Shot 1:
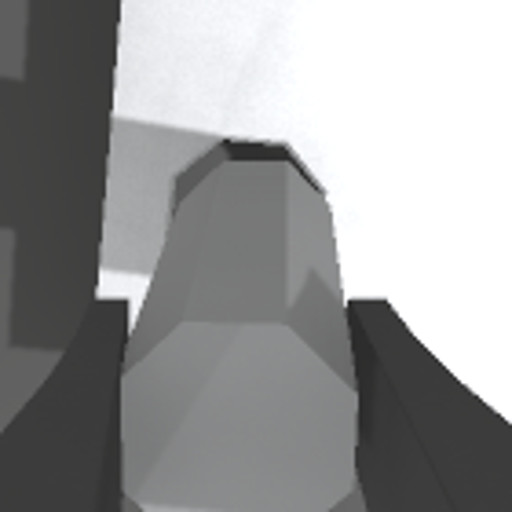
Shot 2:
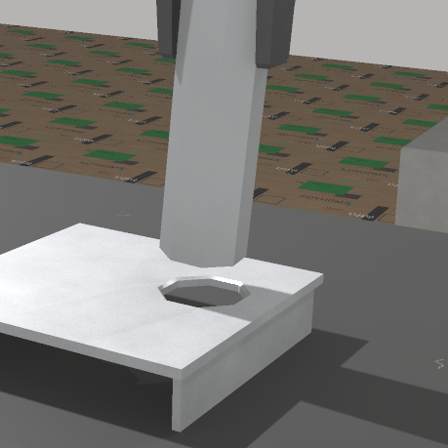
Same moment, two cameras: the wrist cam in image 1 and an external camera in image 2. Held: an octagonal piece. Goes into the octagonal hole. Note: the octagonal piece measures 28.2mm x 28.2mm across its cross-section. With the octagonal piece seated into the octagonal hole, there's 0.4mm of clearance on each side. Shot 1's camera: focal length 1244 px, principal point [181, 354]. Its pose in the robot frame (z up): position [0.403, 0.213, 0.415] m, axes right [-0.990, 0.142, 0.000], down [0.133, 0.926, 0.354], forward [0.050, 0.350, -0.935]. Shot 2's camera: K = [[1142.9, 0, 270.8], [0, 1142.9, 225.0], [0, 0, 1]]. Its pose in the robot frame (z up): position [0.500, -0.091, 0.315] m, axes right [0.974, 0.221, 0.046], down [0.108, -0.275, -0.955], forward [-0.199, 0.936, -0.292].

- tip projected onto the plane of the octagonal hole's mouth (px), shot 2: [201, 290]
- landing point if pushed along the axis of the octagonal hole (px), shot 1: [250, 216]
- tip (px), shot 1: [254, 235]
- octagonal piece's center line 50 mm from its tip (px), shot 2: [216, 113]
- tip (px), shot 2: [202, 251]
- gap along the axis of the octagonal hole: 14.3 mm

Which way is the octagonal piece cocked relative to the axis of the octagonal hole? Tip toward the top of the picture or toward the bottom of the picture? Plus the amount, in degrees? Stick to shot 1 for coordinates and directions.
down, 1 degree
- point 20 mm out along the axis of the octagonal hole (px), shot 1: [250, 242]

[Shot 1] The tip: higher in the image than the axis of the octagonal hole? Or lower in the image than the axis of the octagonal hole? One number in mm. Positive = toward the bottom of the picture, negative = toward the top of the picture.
+0.2
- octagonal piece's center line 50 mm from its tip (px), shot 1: [245, 316]
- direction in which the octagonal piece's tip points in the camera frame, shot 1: [0.08, -0.33, 0.94]
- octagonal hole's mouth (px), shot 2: [204, 290]
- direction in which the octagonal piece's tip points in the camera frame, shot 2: [-0.11, 0.94, 0.33]
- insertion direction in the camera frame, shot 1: [0.00, -0.35, 0.94]
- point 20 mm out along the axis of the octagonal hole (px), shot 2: [205, 236]
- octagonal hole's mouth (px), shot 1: [245, 215]

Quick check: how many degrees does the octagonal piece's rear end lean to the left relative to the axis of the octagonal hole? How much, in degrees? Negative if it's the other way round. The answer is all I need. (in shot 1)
+5

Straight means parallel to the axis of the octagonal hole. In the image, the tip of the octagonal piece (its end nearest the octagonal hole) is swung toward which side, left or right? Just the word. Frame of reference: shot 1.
right

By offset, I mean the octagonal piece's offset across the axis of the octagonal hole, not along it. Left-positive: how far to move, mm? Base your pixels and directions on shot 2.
-0.9 mm

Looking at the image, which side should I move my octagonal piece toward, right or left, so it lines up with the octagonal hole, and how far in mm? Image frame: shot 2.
Right, 0.9 mm

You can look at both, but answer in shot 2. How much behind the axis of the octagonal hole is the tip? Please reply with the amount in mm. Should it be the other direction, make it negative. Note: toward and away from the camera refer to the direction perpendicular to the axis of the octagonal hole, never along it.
+0.6
